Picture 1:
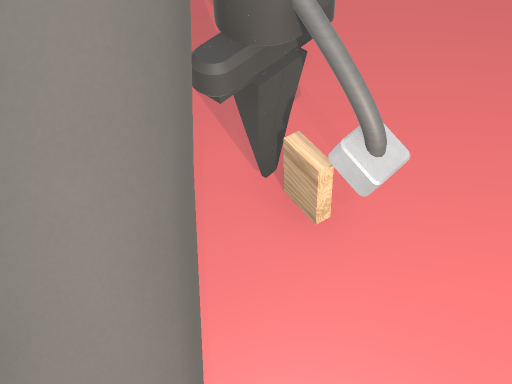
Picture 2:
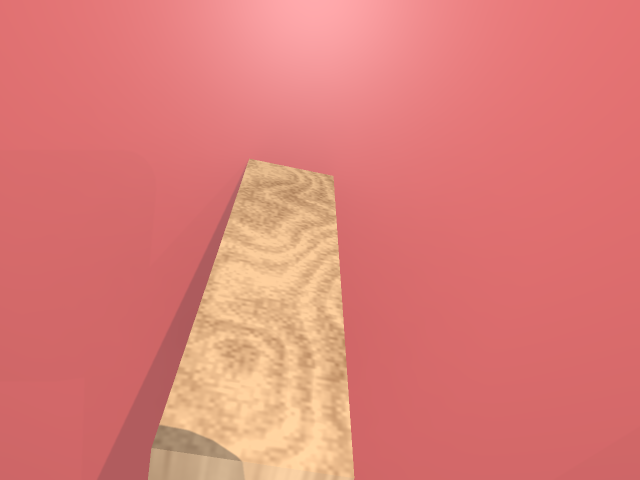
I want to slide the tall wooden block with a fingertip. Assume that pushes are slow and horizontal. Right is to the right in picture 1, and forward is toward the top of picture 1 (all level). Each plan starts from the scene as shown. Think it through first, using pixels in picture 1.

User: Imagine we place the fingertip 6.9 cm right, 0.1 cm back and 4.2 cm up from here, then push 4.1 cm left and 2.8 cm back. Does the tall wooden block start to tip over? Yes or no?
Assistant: Center of mass: [307, 178]
Path: [356, 134] to [306, 161]
The push is 5.0 cm up, and the edge of the base is 0.7 cm past the center of mass.
Tipping takes table friction over about 0.1, and most tables have more.
Answer: Yes

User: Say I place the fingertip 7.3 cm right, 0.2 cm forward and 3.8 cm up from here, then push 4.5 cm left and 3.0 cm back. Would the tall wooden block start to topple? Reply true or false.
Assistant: Center of mass: [307, 178]
Path: [361, 136] to [306, 164]
The push is 4.5 cm up, and the edge of the base is 0.7 cm past the center of mass.
Tipping takes table friction over about 0.2, and most tables have more.
Answer: true
